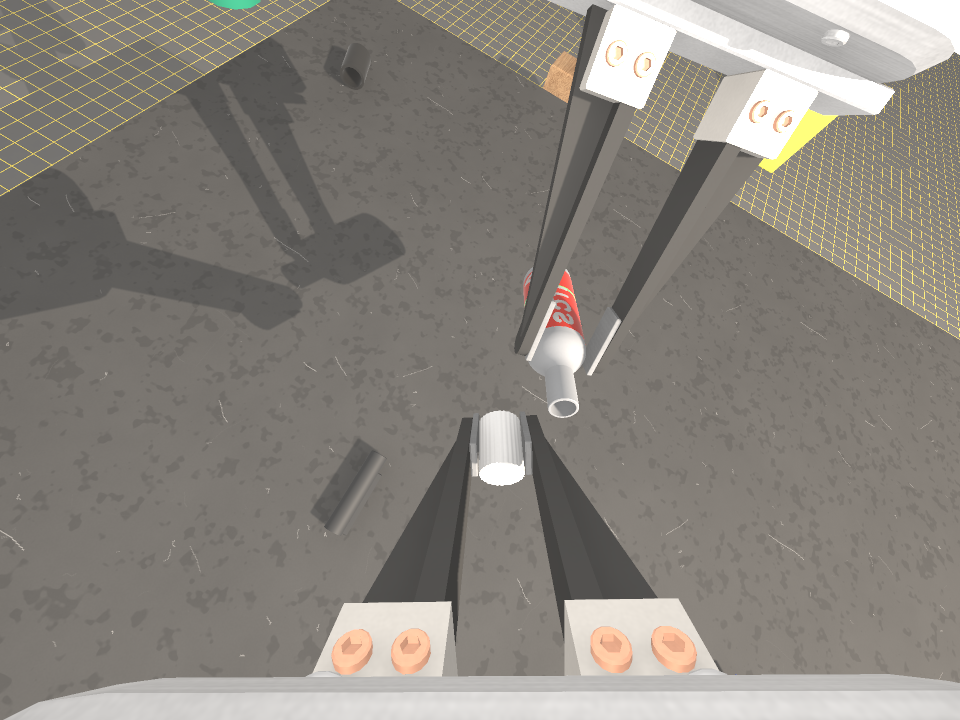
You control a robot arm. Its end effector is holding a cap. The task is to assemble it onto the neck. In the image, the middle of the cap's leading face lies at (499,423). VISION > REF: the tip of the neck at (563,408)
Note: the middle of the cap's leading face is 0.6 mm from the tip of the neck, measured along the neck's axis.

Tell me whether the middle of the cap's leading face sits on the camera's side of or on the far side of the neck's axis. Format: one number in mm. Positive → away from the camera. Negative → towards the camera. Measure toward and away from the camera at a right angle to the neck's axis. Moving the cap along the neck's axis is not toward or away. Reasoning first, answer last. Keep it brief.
Leading end at (499,423), neck at (563,408)
Gap along the axis ≈ 0.6 mm
Pushed straight on, it lands at (499,422)
Its miss has a component of 11.3 px away from the camera
Scale that way ≈ 1.62 px/mm
Offset = 11.3 / 1.62 = 7.0 mm
=> 7.0
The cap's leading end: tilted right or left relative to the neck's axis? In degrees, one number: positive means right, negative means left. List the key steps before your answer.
Leading end at (499,423)
20 mm back along its center line: (501,469)
If it were straight, that would be at (498,469)
The difference has a component of 3.2 px right
At about 2.85 px/mm, that's 3.2 / 2.85 = 1.1 mm
Its back end leans asin(1.1 / 20) = 3° that way, so its leading end points left
=> -3
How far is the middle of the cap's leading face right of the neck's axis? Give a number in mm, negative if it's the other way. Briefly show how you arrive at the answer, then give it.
Leading end at (499,423), neck at (563,408)
Gap along the axis ≈ 0.6 mm
Pushed straight on, it lands at (499,422)
Its miss has a component of 64.4 px left
Scale that way ≈ 2.66 px/mm
Offset = 64.4 / 2.66 = 24.2 mm
=> -24.2
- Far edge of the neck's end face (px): (563,418)
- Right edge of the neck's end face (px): (579,408)
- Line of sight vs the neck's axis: 52 deg
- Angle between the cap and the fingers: 30 deg
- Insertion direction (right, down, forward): [0.06, -0.69, 0.72]
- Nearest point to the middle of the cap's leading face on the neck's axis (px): (563,410)
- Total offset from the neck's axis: 25.2 mm
